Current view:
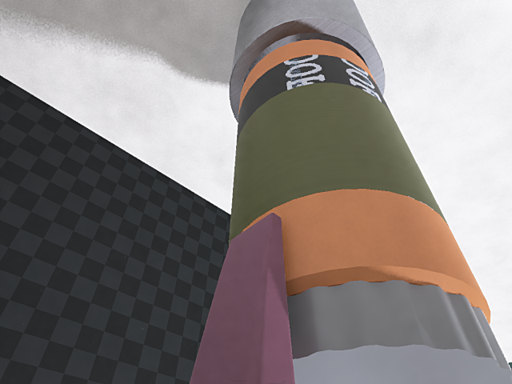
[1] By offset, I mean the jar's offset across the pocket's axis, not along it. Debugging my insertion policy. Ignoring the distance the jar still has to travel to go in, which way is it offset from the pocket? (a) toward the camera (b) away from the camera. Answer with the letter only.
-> a
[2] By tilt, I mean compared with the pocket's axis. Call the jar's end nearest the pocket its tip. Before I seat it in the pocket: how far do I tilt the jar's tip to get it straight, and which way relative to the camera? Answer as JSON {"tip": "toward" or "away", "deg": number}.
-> {"tip": "toward", "deg": 2}
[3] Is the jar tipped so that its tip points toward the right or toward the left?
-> Its tip points toward the left.
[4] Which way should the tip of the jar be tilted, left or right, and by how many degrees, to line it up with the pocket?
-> Right, 2 degrees
